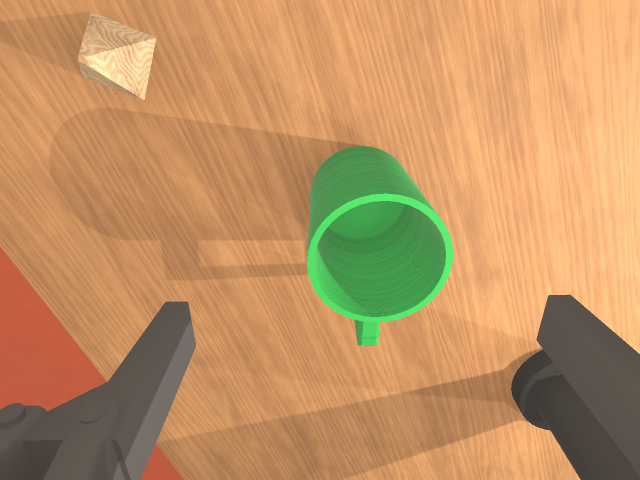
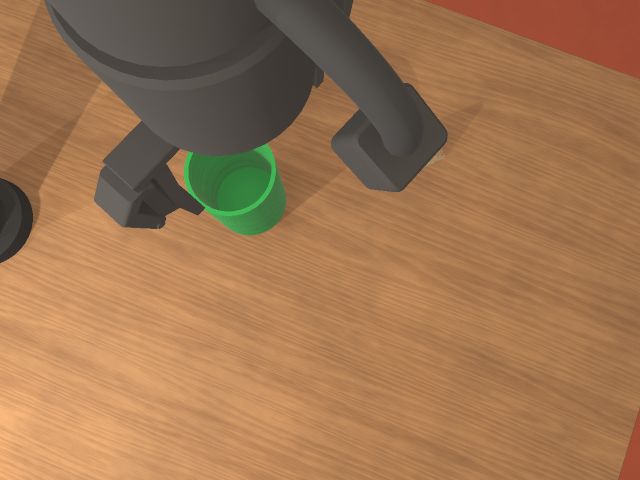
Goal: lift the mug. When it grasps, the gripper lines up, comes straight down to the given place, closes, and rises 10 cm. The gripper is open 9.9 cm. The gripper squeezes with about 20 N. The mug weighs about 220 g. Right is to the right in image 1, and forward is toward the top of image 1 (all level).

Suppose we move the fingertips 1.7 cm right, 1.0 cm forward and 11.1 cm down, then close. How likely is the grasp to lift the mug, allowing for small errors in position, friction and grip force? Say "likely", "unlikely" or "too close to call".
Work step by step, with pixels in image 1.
Open fingertips: [282, 177] and [470, 174]
Their height above the table: 7.3 cm
Way in: clear.
The fingers overlap it by 2.9 cm from their tips.
They only catch its edge, so the first finger pushes it aside.
Answer: unlikely

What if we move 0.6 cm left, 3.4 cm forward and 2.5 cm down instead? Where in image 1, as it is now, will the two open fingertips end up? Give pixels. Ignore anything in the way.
[181, 182] and [507, 176]

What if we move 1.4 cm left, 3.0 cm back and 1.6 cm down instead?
[176, 366] and [459, 361]

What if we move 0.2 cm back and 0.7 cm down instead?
[199, 315] and [528, 309]

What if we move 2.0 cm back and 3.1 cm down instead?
[223, 316] and [486, 312]

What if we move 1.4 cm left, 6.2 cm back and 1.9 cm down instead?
[190, 423] and [444, 418]

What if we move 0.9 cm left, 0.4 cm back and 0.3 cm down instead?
[165, 330] and [501, 324]

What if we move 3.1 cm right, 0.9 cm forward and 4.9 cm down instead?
[304, 226] and [561, 221]
